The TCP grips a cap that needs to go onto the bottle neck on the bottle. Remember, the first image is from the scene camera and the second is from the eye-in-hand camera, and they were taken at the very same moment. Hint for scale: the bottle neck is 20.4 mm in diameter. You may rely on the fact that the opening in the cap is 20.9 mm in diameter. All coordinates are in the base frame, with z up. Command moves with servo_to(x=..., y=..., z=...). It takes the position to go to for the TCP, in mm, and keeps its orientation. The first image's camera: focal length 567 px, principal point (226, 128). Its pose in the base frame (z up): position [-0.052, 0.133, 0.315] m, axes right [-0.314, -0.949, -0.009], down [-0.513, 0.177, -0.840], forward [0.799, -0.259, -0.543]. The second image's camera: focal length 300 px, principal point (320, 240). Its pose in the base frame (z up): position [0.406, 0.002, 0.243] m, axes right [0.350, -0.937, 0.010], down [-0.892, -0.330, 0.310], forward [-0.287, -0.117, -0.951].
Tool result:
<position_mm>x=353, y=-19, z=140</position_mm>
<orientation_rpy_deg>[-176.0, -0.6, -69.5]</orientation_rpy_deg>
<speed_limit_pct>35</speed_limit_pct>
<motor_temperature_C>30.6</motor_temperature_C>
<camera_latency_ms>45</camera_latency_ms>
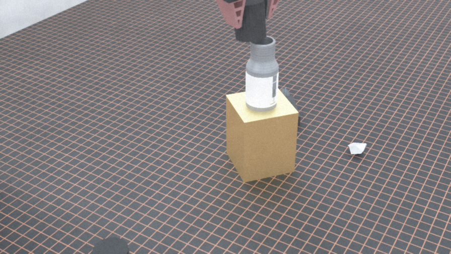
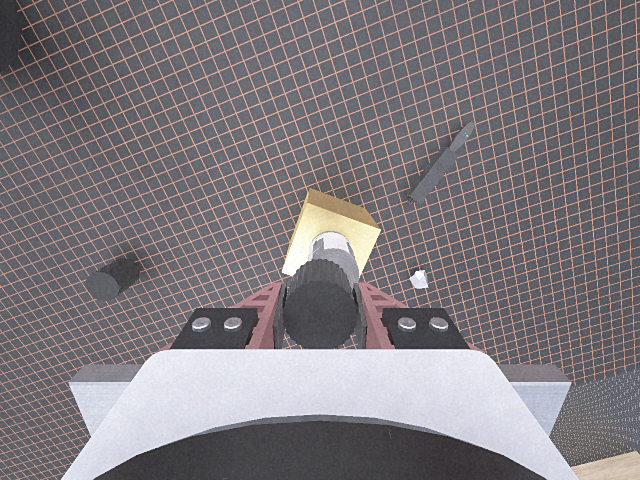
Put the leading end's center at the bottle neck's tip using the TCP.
servo_to(x=349, y=-28, z=137)
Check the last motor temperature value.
30.6 C
